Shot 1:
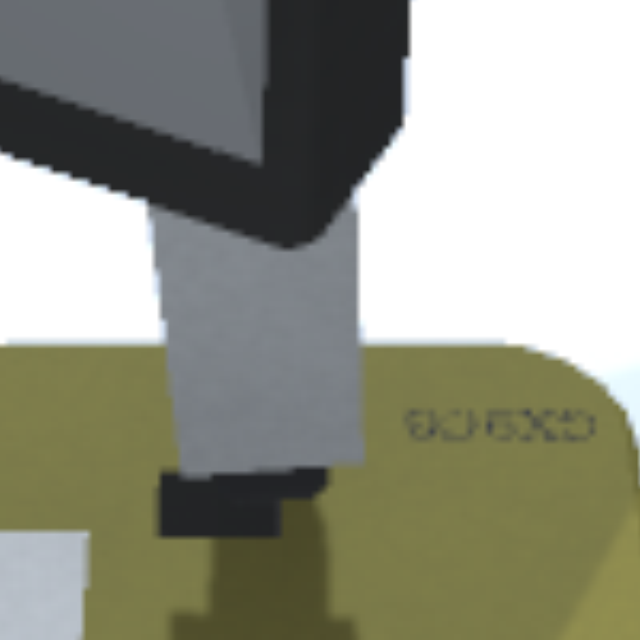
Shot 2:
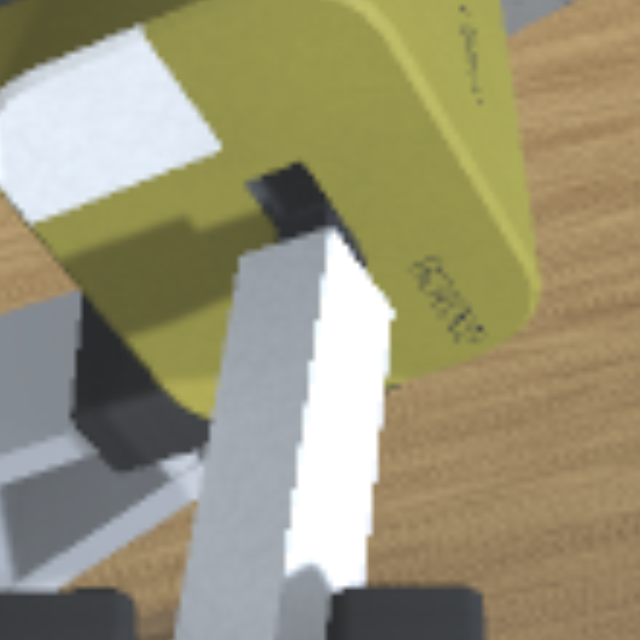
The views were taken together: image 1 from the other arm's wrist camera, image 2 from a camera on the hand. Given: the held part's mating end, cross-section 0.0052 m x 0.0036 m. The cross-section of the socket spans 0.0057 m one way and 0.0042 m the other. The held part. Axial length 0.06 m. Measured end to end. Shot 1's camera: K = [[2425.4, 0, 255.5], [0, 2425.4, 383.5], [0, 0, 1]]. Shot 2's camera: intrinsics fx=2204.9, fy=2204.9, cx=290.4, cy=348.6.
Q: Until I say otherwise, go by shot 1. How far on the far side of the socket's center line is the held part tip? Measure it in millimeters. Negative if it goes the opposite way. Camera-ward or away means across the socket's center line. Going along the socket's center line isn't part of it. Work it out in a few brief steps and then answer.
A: Shot 1: tip at (273, 479), socket at (219, 502)
Shot 2: tip at (325, 224), socket at (292, 200)
Let g be the gap along the axis, d the offset away from shot 1's camera, and s the offset to the right in shot 1
s ≈ 2.6 mm
In shot 1 it looks 1.0 mm out along the axis: 0.67 g + 0.74 d - 0.01 s = 1.0
In shot 2 it looks 1.6 mm out along the axis: 0.69 g - 0.31 d + 0.65 s = 1.6
Solving: g = 0.4 mm, d = 1.1 mm
=> 1.1
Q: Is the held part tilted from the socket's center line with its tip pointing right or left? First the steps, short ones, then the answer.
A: Tip at (273, 479)
10 mm back along its center line: (263, 346)
If it were straight, that would be at (274, 325)
The difference has a component of 11.9 px left
At about 22.76 px/mm, that's 11.9 / 22.76 = 0.5 mm
Its back end leans asin(0.5 / 10) = 3° that way, so its tip points right
=> right
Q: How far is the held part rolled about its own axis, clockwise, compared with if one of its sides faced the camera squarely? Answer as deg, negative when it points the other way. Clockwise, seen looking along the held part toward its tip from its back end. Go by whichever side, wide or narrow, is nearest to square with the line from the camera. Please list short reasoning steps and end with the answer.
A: Across its tip, its midline runs from (236, 482) to (310, 476)
Square to the camera, that would run from (236, 482) to (310, 476)
So it's rolled about 0°
=> 0
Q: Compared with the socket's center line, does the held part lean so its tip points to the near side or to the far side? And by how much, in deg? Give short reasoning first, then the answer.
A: If it were straight, the held part would be seen about 43° from end-on
It's seen about 36° from end-on
Its back end leans 43 - 36 = 7° to the near side, so its tip points to the far side
=> 7° to the far side
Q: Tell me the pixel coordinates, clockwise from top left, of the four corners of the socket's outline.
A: (159, 469), (279, 469), (280, 536), (156, 536)
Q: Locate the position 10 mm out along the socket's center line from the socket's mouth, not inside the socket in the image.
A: (216, 348)
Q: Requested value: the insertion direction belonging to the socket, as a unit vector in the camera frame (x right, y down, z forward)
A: [0.00, 0.71, 0.70]
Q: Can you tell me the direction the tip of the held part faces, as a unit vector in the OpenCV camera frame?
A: [0.05, 0.61, 0.79]
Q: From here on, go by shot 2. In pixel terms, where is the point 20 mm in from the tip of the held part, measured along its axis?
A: (291, 463)
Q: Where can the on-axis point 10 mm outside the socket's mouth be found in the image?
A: (296, 313)
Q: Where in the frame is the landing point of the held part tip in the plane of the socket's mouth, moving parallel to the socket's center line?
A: (324, 219)
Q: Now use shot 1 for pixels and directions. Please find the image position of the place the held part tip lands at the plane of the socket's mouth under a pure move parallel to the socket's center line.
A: (273, 485)
